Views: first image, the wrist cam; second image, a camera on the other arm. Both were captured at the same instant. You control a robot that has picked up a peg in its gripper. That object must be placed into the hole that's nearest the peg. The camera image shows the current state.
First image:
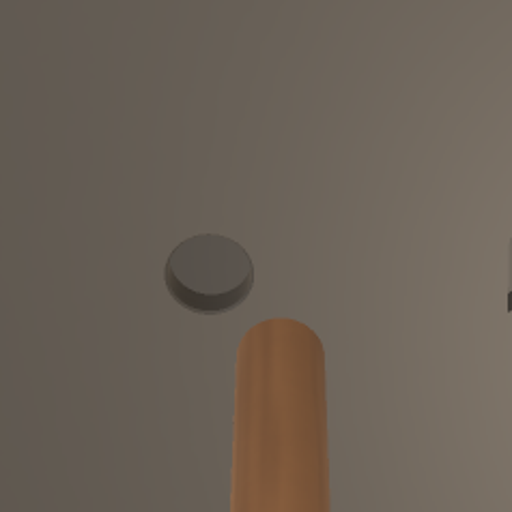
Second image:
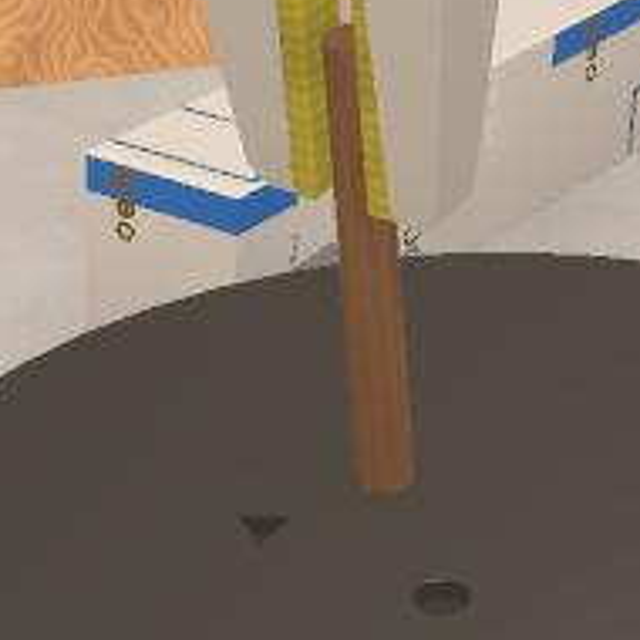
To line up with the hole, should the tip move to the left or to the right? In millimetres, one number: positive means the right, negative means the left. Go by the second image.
3.9
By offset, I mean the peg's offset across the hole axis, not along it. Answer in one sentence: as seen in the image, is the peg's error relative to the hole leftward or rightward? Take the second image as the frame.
Its error is leftward.
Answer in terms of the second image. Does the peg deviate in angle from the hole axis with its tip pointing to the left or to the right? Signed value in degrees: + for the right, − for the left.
2
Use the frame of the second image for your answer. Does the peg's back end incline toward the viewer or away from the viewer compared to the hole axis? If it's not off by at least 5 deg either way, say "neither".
neither
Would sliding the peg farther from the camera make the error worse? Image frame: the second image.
Yes
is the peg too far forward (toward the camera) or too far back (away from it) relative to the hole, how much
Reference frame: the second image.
too far back, 1.2 mm
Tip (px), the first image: (280, 358)
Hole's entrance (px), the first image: (209, 274)
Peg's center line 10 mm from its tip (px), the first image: (280, 474)
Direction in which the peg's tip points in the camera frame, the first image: [0.00, -0.21, 0.98]
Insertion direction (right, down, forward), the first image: [0.01, -0.25, 0.97]
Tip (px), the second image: (385, 476)
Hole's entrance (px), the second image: (441, 596)
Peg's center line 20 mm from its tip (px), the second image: (368, 247)
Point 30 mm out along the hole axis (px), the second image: (432, 254)
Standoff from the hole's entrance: 10.4 mm
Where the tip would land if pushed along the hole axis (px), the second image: (389, 588)
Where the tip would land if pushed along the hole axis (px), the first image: (282, 252)
